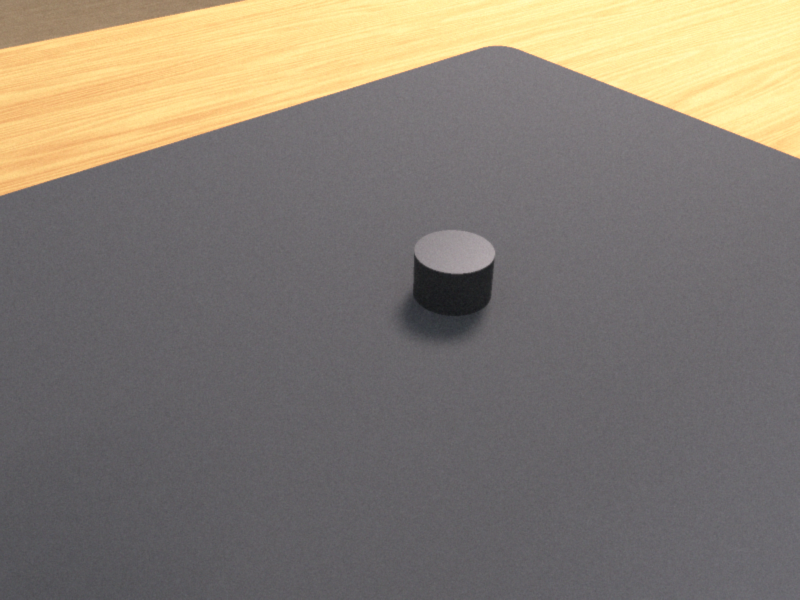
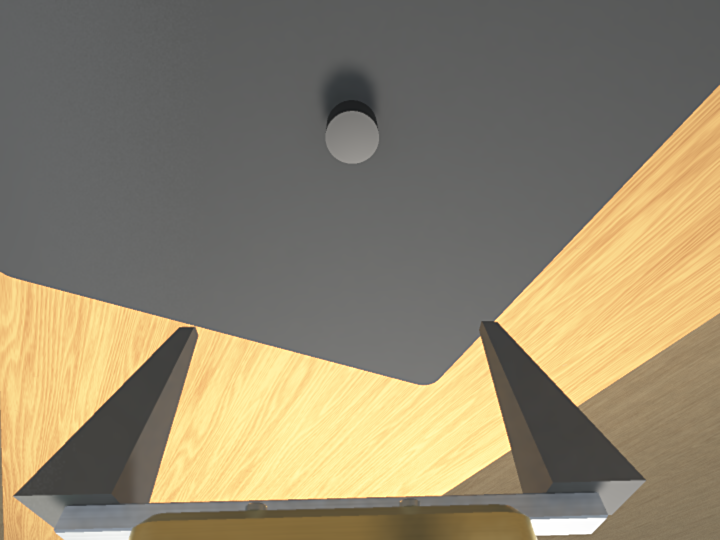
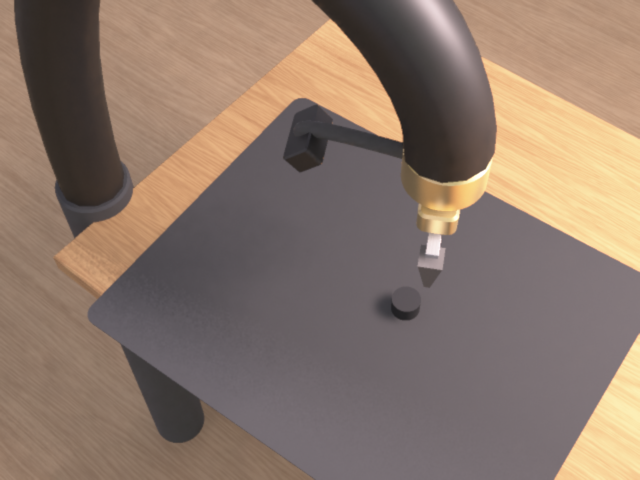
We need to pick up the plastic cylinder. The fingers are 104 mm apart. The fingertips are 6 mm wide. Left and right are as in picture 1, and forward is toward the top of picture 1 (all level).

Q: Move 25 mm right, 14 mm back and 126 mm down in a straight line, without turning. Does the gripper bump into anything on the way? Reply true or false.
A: false
